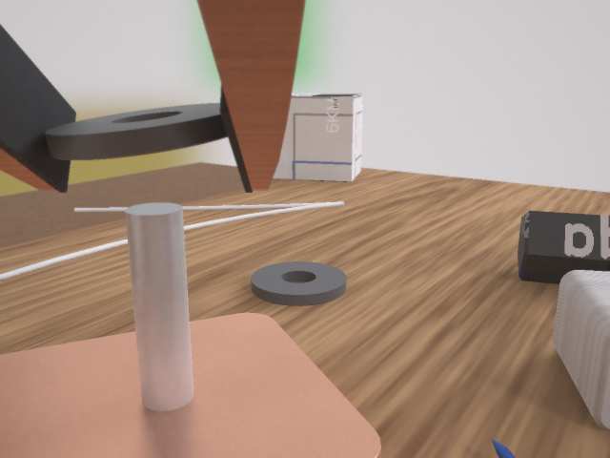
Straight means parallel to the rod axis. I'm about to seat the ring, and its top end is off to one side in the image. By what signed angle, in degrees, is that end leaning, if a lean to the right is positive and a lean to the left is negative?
-6.9°
